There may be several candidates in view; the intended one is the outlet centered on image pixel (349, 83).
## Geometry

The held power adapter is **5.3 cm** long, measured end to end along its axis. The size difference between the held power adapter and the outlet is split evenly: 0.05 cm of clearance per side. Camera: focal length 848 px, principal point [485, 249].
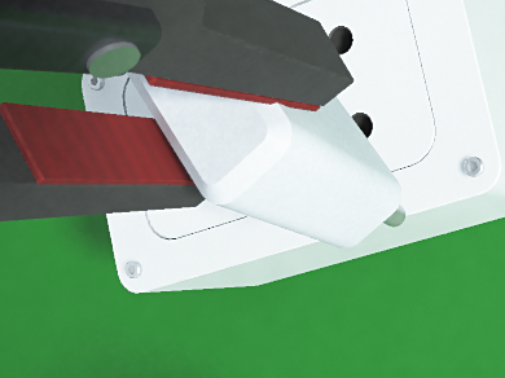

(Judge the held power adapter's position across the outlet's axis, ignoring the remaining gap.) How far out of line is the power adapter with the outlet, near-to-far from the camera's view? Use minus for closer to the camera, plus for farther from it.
-17 mm
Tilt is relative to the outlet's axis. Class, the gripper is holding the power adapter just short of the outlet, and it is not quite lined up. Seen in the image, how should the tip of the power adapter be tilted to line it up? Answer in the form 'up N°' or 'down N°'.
up 9°
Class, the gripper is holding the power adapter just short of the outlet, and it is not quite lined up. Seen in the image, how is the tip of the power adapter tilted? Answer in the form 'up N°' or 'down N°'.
down 9°
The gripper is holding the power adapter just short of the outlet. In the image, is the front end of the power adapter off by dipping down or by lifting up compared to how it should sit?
down
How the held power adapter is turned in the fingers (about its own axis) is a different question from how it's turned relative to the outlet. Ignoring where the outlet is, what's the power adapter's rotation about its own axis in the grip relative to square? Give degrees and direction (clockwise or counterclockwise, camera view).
9° counterclockwise
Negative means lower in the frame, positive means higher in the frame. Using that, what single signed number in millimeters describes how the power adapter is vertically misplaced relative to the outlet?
-17 mm
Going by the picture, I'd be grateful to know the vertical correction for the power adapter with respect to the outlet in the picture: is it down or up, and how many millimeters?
Up, 17 mm
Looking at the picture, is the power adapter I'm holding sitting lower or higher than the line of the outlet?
lower
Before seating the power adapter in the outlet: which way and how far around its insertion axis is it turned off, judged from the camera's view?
counterclockwise 26°
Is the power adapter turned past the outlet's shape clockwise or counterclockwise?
counterclockwise
